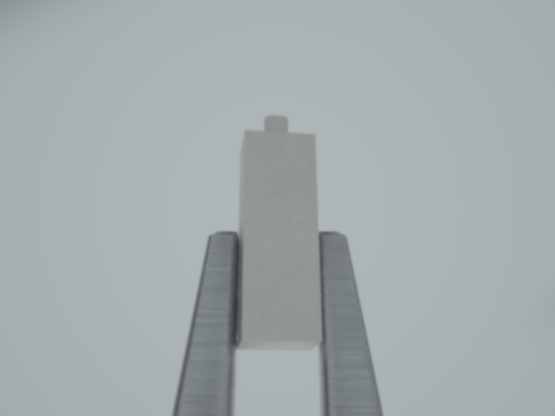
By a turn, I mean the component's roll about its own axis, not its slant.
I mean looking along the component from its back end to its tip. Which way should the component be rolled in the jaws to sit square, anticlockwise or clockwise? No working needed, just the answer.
anticlockwise

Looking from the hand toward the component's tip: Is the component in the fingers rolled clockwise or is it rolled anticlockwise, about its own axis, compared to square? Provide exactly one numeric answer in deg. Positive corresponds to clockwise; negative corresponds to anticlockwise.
8
